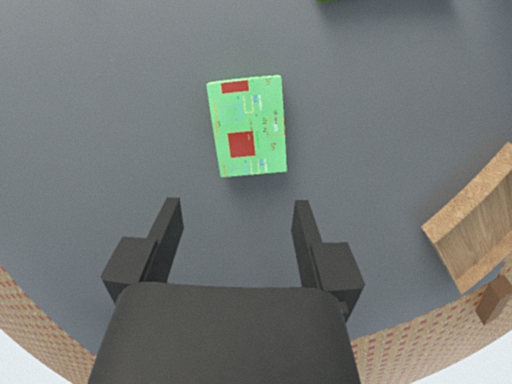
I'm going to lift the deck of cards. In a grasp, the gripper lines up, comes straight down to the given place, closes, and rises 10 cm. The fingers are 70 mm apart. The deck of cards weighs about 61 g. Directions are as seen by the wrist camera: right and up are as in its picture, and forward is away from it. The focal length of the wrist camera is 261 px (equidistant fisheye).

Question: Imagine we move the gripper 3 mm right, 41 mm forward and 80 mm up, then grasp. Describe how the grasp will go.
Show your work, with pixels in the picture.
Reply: Open fingertips: [201, 109] and [287, 111]
Their height above the table: 11 mm
Way in: clear.
The fingers overlap it by 5 mm from their tips.
Width at the pads: 60 mm
Once gripped, the pads press on it about 5° from head-on.
Weight: about 61 g
Center of mass: [248, 126], 15 mm horizontally from the middle of where it's gripped
The pads can hold that.
Answer: It's held firmly, and lifts cleanly.

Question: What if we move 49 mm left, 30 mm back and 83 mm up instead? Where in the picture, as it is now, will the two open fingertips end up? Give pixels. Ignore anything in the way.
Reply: [100, 78] and [209, 68]

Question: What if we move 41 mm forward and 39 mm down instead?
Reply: [198, 256] and [285, 258]

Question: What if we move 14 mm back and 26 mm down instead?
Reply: [177, 257] and [295, 260]

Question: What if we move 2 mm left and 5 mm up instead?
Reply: [179, 204] and [289, 207]

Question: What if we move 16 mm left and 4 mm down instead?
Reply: [158, 217] and [266, 221]

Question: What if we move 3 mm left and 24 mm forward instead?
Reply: [187, 209] and [283, 212]

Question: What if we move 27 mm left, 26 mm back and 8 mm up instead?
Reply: [125, 201] and [248, 204]
